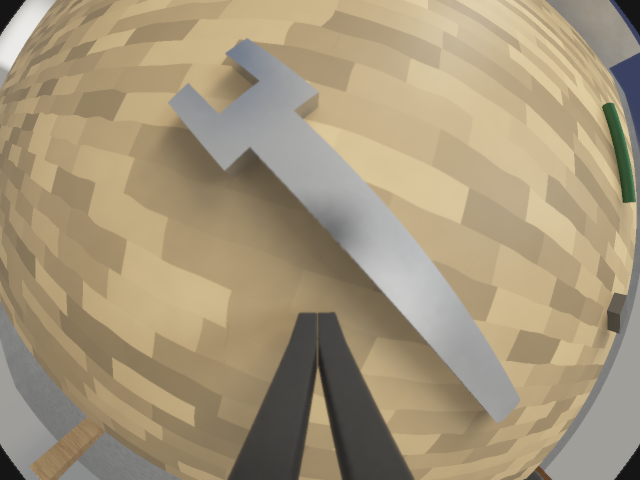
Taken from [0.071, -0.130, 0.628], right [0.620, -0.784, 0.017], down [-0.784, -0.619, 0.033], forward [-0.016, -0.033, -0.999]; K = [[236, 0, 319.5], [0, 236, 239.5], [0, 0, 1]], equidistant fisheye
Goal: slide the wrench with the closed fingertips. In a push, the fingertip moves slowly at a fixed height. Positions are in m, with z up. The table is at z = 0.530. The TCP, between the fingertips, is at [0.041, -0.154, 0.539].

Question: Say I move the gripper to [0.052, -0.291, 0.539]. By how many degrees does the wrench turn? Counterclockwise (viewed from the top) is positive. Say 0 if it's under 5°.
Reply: 0

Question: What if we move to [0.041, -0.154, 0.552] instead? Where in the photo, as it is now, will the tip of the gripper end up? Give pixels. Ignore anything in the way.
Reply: [317, 340]

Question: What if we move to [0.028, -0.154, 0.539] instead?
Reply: [297, 348]

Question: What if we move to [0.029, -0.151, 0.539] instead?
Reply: [294, 343]
